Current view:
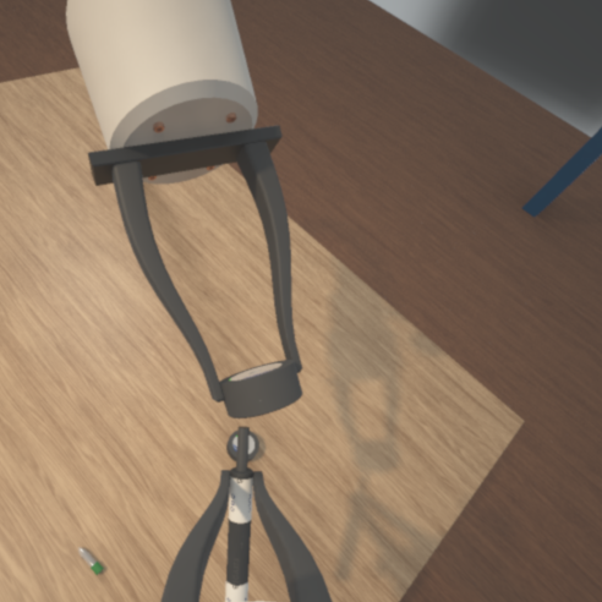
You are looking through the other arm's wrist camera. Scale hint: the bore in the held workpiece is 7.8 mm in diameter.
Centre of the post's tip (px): (243, 427)
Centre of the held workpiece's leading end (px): (265, 404)
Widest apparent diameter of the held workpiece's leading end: 78 px
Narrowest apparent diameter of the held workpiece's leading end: 18 px
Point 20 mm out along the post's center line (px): (245, 392)
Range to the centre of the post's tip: 19.3 cm
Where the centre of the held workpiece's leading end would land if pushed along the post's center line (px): (263, 427)
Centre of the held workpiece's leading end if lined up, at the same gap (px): (244, 404)
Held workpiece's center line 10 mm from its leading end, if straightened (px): (265, 386)

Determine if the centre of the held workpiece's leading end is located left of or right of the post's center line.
Right

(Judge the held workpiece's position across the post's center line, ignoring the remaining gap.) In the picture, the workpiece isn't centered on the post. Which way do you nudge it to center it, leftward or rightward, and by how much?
Leftward, 11.6 mm

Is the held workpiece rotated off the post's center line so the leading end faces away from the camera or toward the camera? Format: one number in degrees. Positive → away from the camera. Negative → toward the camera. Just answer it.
+7

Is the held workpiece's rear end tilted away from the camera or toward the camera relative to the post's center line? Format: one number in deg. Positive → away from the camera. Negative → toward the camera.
-7

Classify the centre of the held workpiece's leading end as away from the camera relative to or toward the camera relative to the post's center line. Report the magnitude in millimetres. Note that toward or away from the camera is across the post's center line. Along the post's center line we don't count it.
Unclear from this view: probably between 5.0 mm toward and 10.0 mm away. A closer look or another angle would help.

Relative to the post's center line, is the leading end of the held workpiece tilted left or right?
Right
